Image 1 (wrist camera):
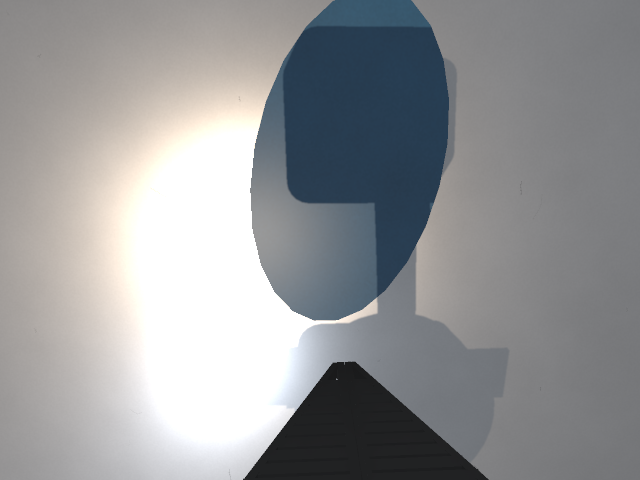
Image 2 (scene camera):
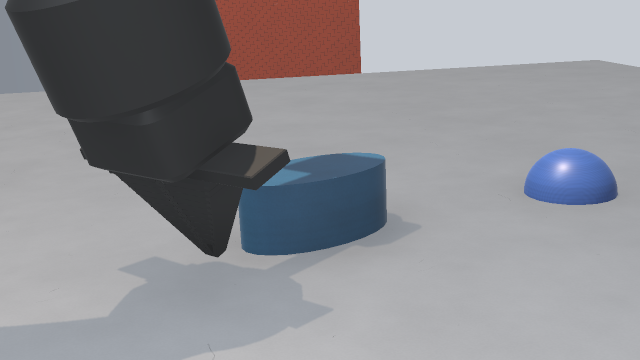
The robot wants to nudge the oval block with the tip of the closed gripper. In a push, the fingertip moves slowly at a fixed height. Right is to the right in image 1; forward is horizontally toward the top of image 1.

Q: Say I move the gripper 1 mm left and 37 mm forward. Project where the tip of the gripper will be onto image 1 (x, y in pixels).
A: (342, 267)

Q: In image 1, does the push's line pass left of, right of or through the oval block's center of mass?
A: Through it

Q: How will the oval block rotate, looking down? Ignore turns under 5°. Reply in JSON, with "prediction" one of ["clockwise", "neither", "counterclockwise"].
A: {"prediction": "neither"}

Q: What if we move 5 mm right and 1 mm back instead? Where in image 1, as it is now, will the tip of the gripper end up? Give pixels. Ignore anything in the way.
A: (357, 369)
